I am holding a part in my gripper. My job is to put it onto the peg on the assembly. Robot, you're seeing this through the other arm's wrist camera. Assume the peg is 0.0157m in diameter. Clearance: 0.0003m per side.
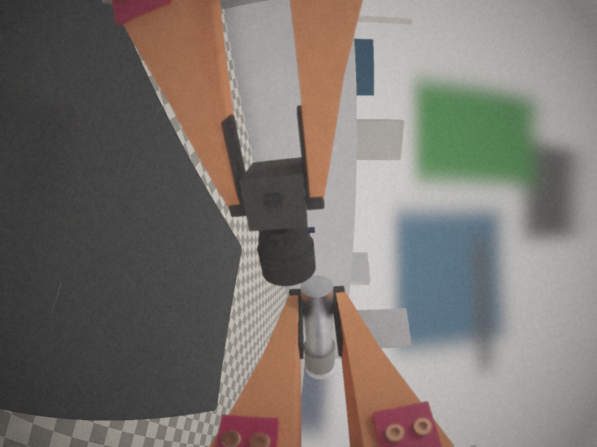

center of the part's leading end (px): (288, 269)
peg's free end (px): (316, 285)
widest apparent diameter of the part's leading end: 54 px
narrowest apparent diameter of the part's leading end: 32 px
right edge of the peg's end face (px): (333, 284)
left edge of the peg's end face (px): (300, 287)
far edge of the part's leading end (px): (288, 254)
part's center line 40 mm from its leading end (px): (276, 185)
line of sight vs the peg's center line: 47.5°
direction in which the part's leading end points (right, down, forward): [0.10, 0.89, 0.45]
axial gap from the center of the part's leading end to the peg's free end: 11.0 mm
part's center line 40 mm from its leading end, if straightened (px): (278, 186)
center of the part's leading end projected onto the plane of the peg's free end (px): (291, 286)
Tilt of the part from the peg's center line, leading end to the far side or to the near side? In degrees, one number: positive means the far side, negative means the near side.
-1.9
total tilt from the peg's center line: 2.2°
